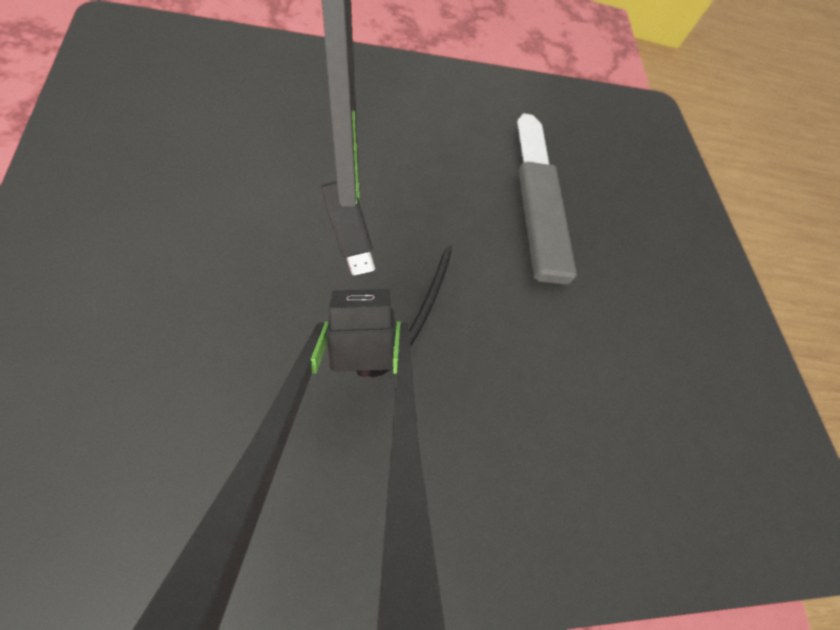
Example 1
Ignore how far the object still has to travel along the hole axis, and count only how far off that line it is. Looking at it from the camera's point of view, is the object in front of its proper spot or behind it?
behind

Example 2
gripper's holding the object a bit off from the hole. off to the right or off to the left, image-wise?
to the right

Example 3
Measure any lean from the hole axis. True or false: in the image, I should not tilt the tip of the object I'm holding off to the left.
False

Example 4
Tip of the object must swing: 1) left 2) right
1

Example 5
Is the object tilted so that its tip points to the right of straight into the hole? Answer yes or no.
yes
